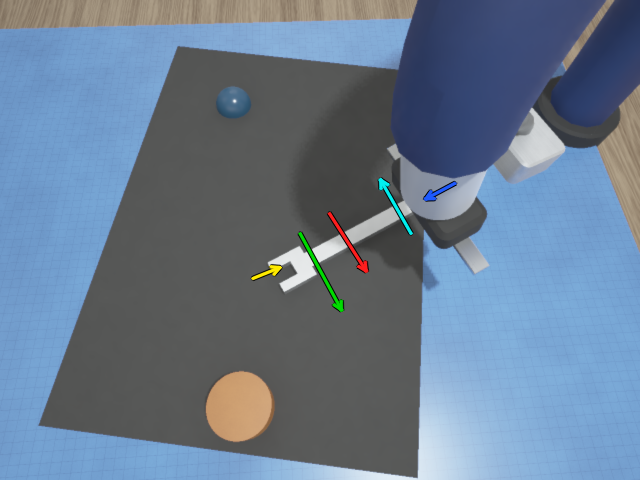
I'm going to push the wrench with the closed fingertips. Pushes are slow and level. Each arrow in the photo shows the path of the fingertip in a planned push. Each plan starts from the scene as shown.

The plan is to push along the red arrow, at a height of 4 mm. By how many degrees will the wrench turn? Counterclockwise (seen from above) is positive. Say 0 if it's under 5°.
23

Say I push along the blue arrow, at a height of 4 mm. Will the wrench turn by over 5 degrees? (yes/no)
no

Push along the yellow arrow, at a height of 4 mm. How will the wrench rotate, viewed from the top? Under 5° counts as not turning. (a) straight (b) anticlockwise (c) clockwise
a
